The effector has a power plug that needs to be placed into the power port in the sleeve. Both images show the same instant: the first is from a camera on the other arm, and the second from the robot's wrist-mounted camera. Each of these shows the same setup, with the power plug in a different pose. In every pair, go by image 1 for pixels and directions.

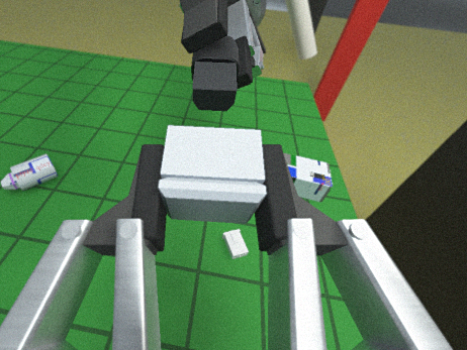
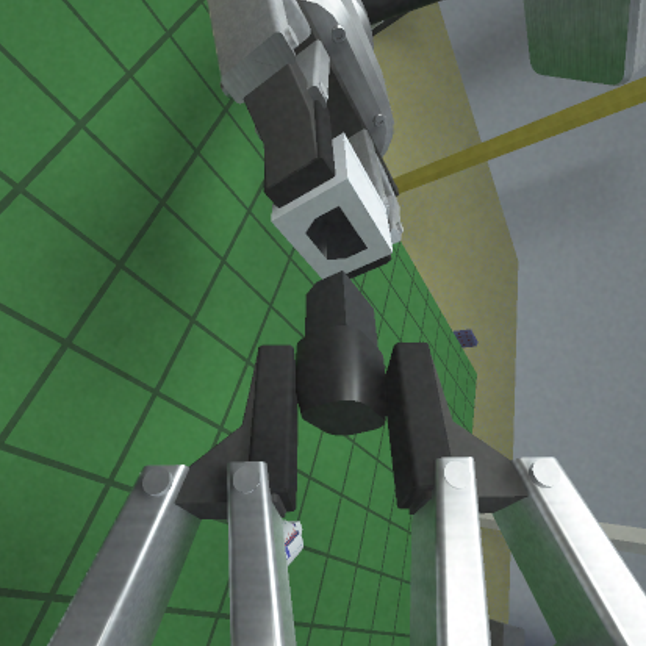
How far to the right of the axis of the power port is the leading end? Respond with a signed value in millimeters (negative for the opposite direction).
0

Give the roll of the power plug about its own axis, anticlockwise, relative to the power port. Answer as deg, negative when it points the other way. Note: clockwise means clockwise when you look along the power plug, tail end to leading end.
0

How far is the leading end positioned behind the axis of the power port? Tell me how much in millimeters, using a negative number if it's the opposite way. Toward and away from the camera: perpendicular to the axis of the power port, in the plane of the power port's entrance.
0

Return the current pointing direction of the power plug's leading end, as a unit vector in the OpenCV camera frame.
[-0.06, 0.85, -0.52]

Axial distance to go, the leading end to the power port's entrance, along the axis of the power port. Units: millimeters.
24 mm

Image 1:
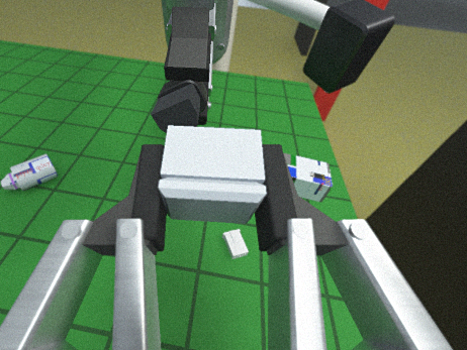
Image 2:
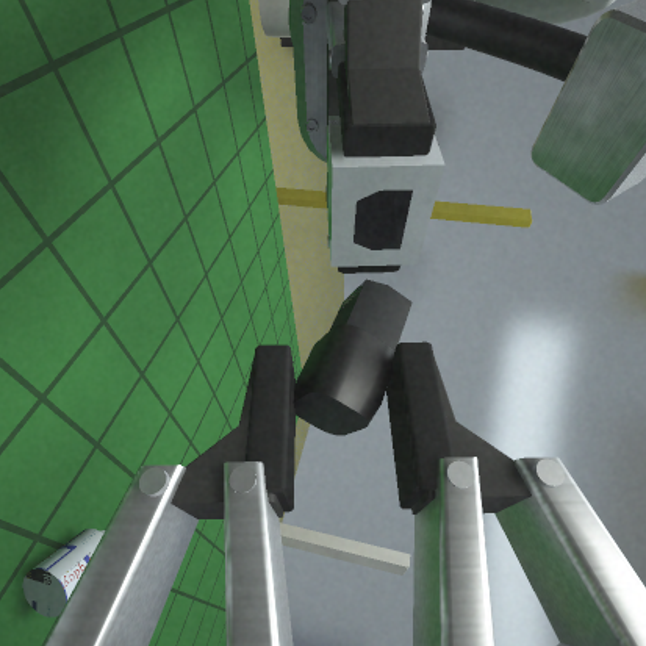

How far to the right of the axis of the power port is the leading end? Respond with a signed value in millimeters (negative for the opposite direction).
-14

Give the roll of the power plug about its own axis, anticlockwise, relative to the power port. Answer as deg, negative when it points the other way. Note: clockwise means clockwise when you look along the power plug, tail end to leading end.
-28

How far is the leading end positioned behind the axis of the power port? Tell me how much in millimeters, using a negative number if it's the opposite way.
3

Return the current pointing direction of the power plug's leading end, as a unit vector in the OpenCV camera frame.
[-0.07, 0.58, -0.81]

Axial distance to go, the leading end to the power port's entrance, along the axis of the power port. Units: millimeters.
14 mm

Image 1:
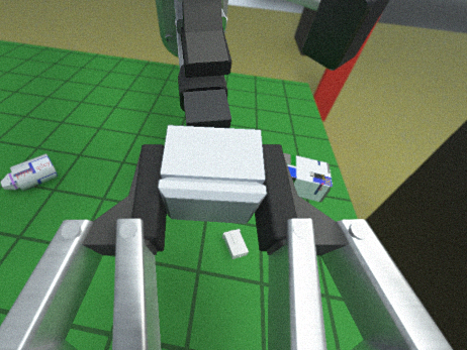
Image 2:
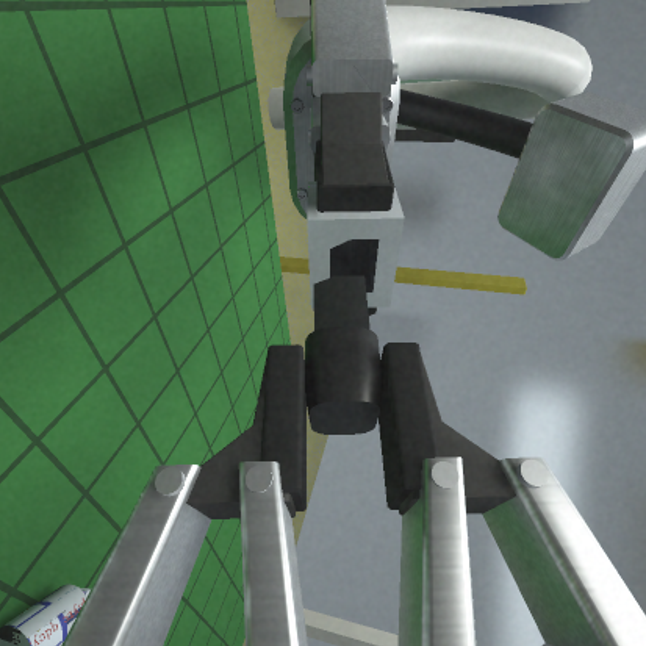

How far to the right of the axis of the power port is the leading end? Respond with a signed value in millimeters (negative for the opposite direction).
-2

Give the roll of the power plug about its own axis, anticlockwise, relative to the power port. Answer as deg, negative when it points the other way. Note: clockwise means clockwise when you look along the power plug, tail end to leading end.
0

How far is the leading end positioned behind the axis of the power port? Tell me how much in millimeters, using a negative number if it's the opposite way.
5

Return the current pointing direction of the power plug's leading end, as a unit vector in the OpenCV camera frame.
[0.10, 0.85, -0.52]

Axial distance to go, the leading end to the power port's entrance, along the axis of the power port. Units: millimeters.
12 mm
